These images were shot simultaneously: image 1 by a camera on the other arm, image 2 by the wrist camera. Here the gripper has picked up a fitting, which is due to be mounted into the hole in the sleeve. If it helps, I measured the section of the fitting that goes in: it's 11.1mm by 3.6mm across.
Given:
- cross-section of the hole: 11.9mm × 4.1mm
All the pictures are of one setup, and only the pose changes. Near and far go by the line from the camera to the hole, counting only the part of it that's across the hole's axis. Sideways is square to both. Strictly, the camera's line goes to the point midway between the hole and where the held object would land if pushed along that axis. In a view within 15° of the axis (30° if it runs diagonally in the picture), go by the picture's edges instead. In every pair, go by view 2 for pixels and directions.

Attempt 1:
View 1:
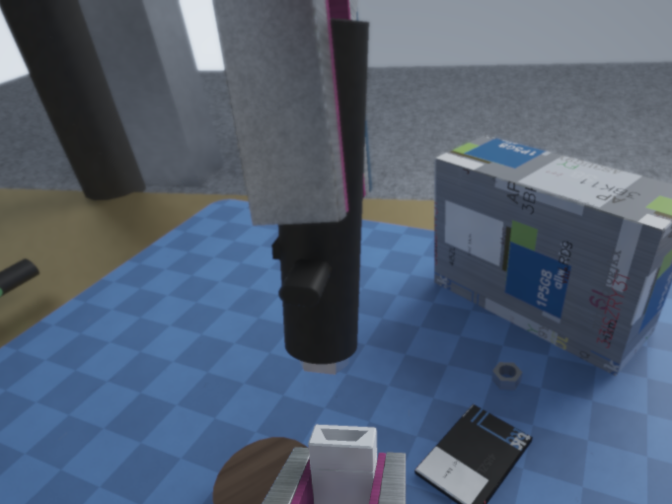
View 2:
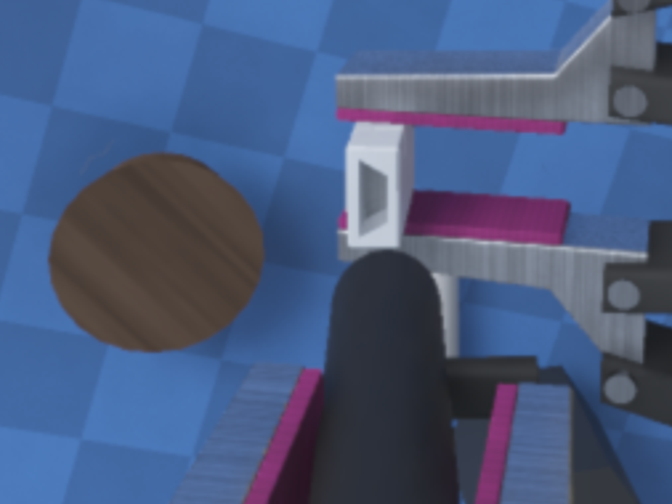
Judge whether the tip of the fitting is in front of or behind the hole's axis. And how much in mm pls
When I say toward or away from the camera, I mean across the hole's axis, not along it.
Behind, 1.5 mm
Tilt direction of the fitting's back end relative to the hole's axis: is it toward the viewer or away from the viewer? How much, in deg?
Toward, 6°
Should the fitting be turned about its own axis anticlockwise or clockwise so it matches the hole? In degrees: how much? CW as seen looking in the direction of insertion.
0°
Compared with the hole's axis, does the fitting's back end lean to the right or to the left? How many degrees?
Right, 5°
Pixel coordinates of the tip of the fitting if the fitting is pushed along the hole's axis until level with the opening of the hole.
(403, 217)
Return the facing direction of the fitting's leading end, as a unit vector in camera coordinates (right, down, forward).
[-0.07, -0.13, 0.99]
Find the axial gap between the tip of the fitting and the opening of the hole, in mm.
21.1 mm

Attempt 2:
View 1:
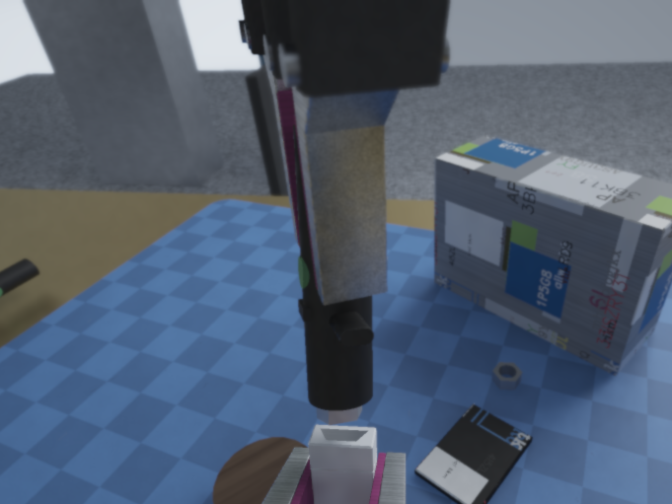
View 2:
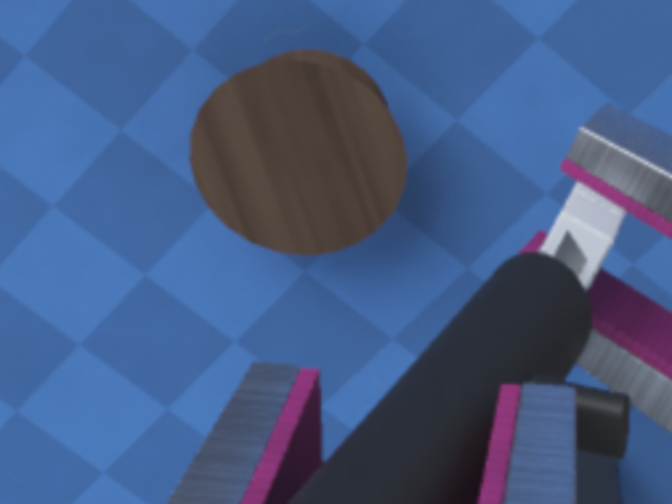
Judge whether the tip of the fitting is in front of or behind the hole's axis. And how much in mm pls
0.0 mm
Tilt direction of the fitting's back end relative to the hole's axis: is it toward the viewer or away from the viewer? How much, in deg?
Toward, 1°
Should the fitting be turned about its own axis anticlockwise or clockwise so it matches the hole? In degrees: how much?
Clockwise, 24°
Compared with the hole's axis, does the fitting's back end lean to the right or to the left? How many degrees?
Left, 6°
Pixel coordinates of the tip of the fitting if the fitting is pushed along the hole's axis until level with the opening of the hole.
(561, 274)
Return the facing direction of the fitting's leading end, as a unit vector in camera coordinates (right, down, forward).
[0.35, -0.15, 0.92]
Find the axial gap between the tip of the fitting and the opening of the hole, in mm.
4.7 mm

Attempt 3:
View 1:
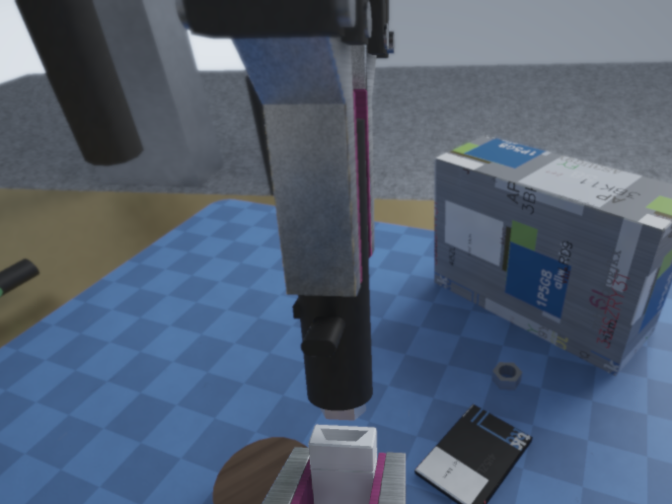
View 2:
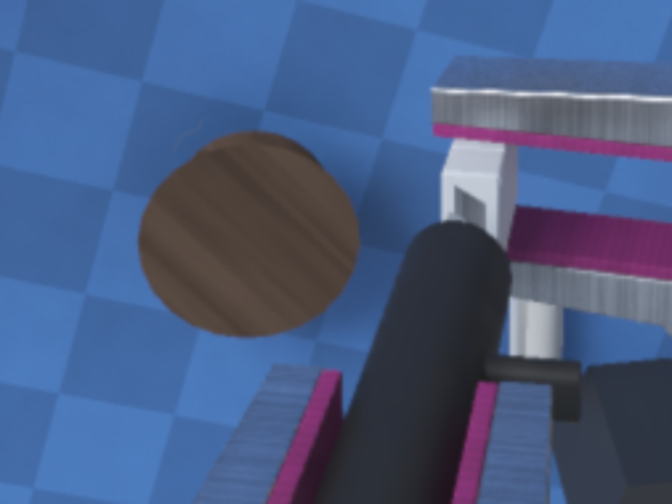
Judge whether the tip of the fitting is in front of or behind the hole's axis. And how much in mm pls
0.0 mm
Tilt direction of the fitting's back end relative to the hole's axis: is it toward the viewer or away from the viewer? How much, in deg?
0°
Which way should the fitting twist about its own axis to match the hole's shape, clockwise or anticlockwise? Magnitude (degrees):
0°
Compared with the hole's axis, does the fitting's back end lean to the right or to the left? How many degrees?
0°
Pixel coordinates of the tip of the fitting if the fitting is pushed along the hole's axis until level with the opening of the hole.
(470, 228)
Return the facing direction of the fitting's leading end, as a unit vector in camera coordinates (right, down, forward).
[0.13, -0.28, 0.95]
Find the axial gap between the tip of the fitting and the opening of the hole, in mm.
5.7 mm
